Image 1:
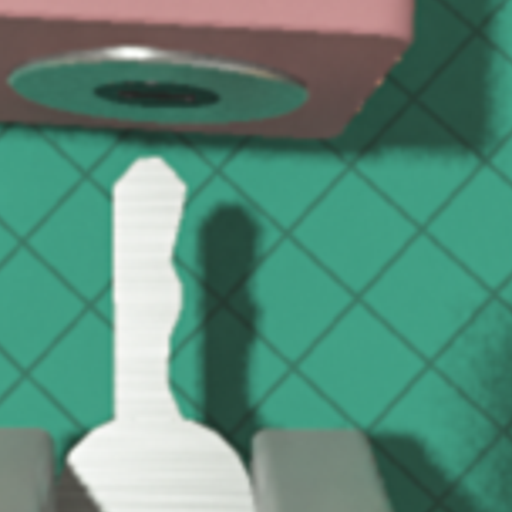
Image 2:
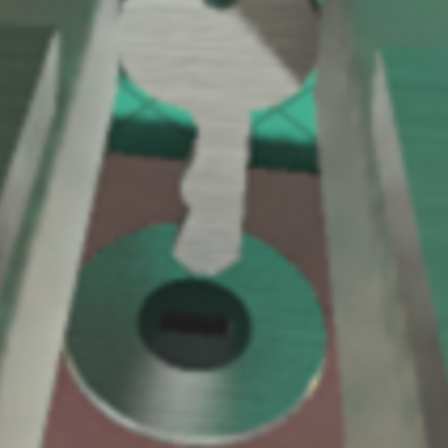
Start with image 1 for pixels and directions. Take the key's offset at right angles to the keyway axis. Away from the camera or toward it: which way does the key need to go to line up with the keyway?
toward

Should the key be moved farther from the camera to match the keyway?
No

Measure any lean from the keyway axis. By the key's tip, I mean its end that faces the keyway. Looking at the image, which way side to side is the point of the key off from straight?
Left

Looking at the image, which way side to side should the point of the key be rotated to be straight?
Right
